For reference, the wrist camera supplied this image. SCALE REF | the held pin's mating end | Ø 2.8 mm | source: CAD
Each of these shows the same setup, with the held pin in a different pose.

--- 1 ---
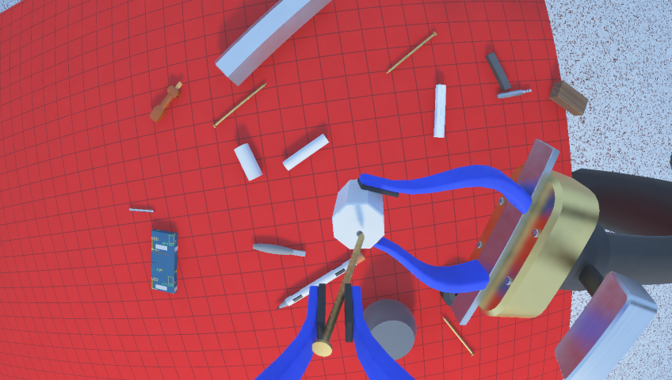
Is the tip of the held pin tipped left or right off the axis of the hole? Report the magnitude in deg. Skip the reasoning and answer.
Right, 7.5 degrees

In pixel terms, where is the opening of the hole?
(359, 233)

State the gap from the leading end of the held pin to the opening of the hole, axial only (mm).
1.5 mm

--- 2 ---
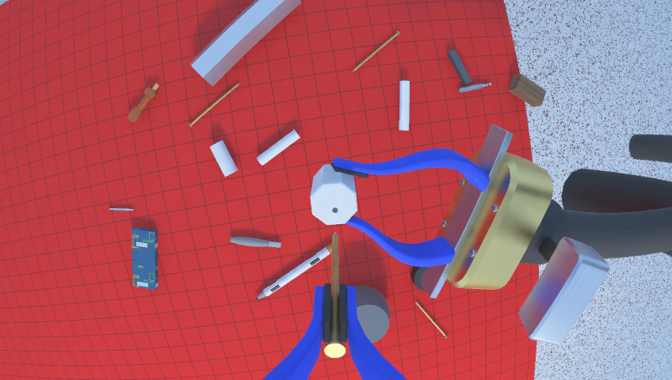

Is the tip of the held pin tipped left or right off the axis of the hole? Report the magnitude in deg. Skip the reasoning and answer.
0.0 degrees

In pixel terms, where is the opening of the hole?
(335, 210)

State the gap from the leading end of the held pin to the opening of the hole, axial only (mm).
24.7 mm

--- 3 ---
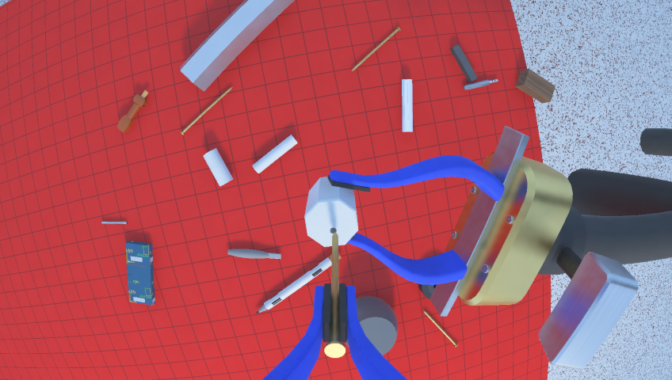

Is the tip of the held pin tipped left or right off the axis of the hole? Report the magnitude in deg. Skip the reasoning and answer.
0.0 degrees

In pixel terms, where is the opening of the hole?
(333, 230)

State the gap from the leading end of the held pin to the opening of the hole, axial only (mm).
0.2 mm

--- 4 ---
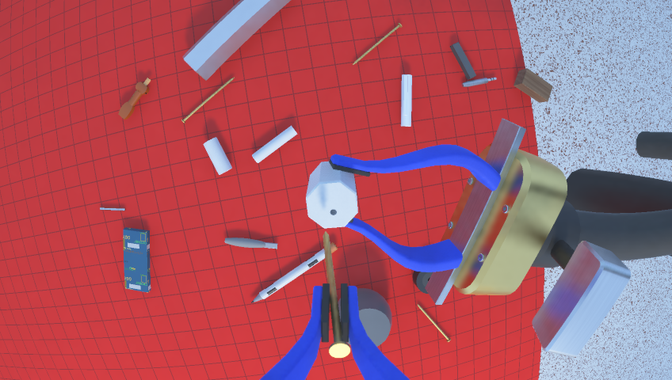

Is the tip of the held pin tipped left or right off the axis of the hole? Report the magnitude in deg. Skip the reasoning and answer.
Left, 4.3 degrees

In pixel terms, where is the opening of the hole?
(333, 212)

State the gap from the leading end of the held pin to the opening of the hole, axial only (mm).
7.4 mm

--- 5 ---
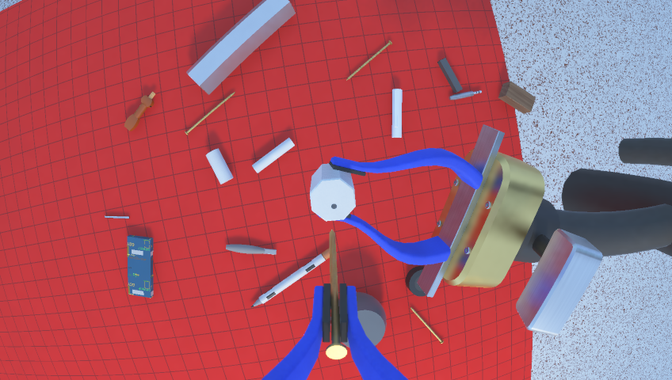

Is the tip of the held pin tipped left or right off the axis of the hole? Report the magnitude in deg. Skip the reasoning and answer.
Right, 0.2 degrees

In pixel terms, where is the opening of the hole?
(334, 206)

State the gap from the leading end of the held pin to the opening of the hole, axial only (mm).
30.0 mm
